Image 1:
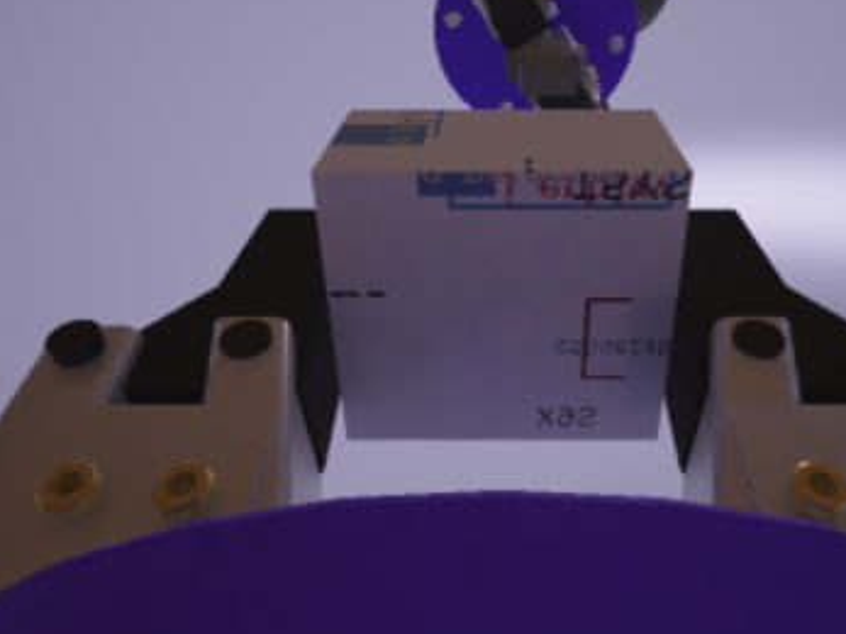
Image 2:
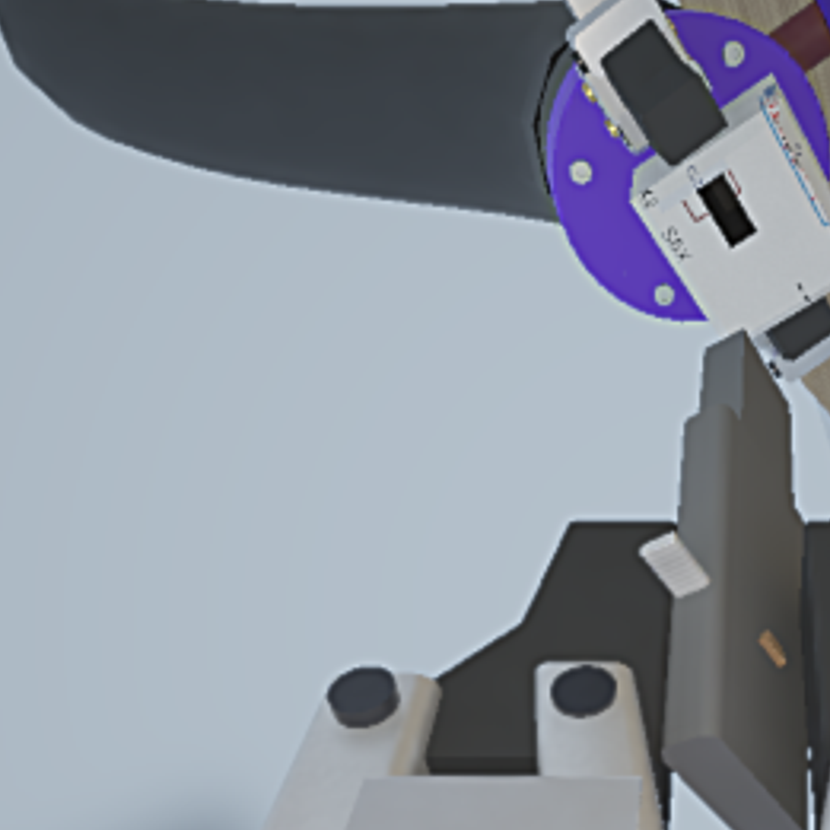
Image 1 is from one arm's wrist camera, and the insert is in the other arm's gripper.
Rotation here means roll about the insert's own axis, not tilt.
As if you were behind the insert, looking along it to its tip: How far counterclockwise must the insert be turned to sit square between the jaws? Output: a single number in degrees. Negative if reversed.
-29.0

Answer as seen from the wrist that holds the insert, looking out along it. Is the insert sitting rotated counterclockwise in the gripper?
Yes

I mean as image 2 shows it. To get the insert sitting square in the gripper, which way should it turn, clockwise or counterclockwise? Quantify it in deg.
Clockwise, 29.0 deg
